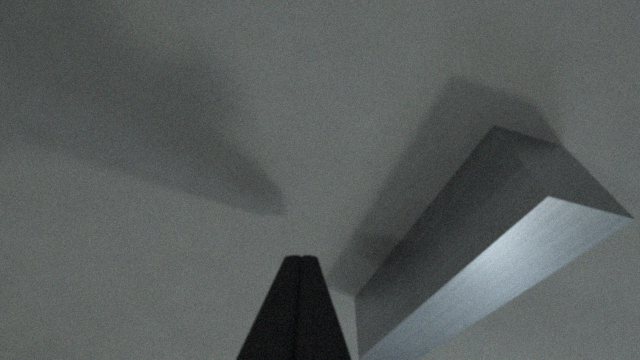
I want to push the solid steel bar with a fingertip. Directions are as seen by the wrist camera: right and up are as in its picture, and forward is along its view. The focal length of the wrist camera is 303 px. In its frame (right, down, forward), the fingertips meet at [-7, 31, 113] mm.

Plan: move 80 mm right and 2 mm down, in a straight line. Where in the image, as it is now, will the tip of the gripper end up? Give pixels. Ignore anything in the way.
[517, 270]

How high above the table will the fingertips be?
22 mm

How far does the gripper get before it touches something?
About 36 mm

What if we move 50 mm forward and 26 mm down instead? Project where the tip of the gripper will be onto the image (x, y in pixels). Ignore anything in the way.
[307, 287]
